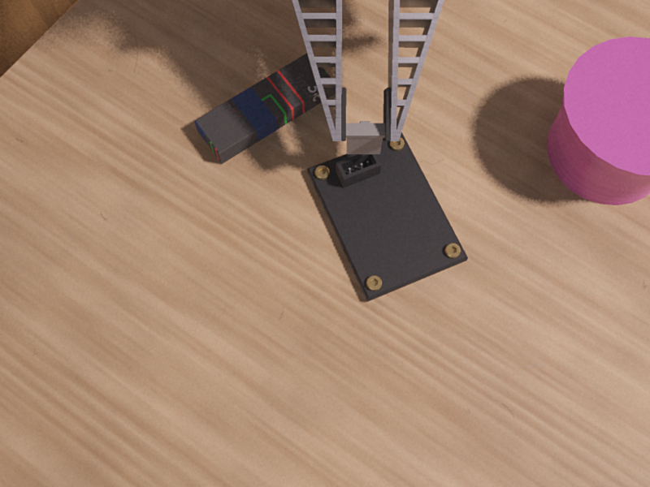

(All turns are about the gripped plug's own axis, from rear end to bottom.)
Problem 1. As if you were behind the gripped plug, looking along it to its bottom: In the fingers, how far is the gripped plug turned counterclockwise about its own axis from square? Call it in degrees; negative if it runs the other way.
0

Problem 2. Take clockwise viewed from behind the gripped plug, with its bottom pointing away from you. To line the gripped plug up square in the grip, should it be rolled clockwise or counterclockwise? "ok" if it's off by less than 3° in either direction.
ok
